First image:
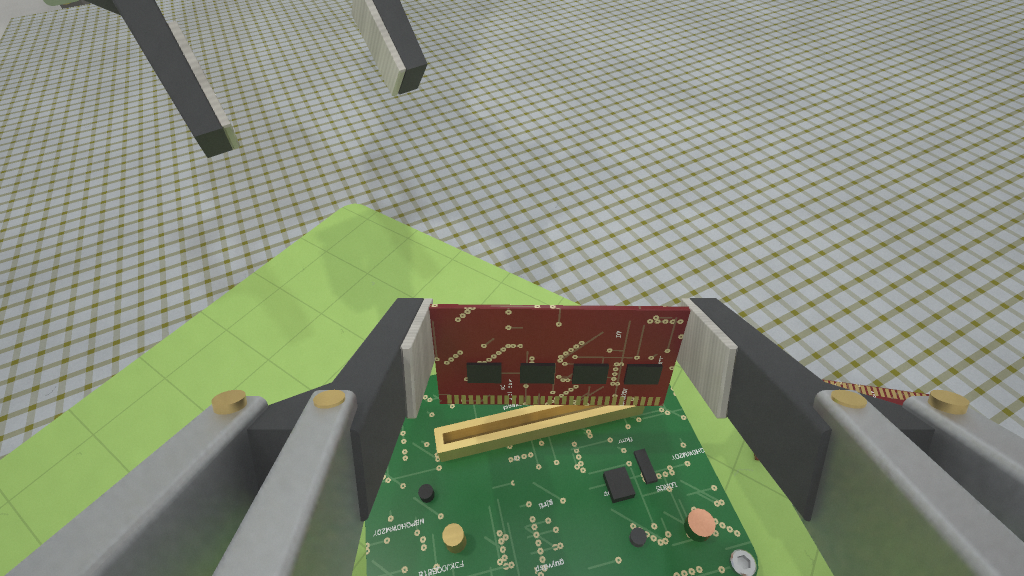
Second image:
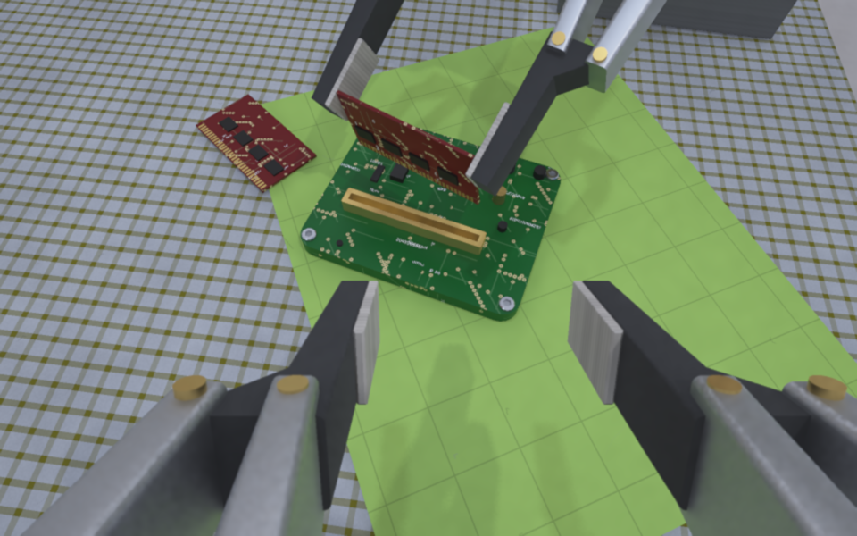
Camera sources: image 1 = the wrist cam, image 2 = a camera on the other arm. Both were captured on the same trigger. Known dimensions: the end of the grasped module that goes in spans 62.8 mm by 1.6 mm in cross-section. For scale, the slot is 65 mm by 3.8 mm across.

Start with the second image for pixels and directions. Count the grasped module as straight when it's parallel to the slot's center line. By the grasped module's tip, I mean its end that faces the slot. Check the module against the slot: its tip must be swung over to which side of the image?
Left
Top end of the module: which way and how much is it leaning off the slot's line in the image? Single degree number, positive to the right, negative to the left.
-9°
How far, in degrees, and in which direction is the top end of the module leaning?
9° to the left
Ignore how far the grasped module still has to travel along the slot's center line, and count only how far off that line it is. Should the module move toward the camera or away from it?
toward
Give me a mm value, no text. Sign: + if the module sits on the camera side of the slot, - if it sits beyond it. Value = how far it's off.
-7.8
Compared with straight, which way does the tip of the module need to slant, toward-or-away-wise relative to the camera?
Toward the camera
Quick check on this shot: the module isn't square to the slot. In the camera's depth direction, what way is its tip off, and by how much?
Away from the camera, 8°
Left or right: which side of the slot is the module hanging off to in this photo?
right
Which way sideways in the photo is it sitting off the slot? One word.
right
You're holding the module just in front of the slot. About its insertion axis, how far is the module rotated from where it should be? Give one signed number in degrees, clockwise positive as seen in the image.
+13°
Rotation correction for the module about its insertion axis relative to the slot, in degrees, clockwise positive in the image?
-13
